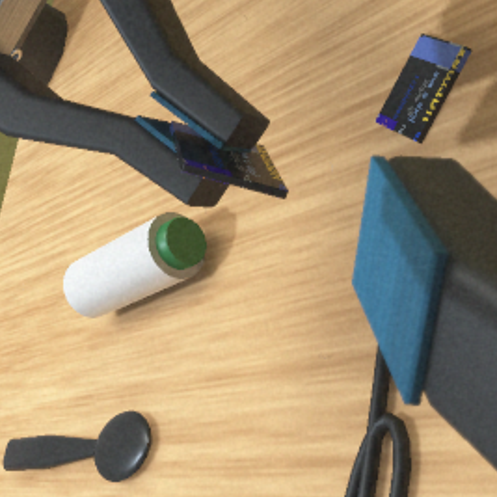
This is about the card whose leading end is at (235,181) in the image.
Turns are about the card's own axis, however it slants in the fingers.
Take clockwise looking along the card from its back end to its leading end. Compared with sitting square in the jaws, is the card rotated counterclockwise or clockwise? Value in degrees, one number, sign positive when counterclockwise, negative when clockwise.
-14

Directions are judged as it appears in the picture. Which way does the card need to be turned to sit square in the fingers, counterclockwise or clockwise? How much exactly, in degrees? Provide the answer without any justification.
clockwise, 14 degrees

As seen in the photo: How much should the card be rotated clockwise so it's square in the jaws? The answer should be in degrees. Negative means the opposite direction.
14

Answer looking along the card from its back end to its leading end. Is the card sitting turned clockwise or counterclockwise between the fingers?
clockwise
